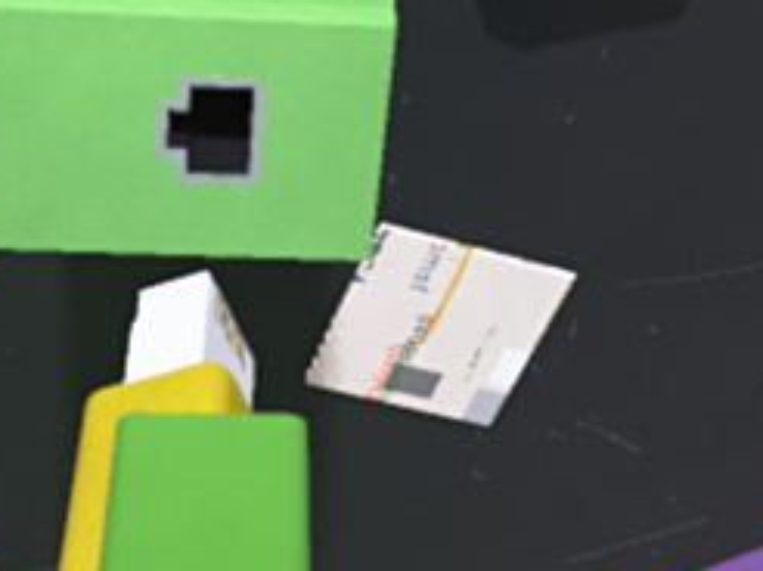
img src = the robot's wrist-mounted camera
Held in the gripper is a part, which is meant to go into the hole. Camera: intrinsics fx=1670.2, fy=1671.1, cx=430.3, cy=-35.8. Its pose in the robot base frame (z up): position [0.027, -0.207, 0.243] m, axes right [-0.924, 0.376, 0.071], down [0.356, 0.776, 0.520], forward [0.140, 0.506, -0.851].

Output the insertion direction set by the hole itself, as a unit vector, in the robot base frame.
[0.00, 0.00, -1.00]

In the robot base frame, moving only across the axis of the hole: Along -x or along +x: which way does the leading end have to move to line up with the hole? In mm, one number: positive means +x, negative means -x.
-2

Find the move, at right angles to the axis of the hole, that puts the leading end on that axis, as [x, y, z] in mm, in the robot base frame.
[-1.7, -1.2, 0.0]

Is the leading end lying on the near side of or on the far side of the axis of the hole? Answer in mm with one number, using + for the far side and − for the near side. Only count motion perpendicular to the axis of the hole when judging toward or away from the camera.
+2

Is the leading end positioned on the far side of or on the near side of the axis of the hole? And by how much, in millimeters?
2 mm to the far side

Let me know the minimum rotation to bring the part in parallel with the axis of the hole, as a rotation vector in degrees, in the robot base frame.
[-2, 1, 0]

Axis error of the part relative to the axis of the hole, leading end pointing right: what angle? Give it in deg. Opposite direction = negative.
+0.6

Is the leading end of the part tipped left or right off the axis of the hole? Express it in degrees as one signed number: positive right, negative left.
+0.6

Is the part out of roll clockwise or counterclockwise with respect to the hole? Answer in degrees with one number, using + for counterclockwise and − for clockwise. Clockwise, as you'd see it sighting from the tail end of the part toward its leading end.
+23.9

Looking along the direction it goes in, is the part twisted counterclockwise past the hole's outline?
Yes.
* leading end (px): (198, 324)
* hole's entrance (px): (219, 131)
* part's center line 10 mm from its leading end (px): (192, 400)
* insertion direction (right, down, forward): [-0.07, -0.52, 0.85]
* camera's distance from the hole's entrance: 18.3 cm
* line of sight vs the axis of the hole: 37.1 deg
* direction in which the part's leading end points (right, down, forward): [-0.06, -0.48, 0.87]

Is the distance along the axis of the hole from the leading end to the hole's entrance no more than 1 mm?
no
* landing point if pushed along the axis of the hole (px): (210, 144)
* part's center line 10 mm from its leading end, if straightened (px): (193, 403)
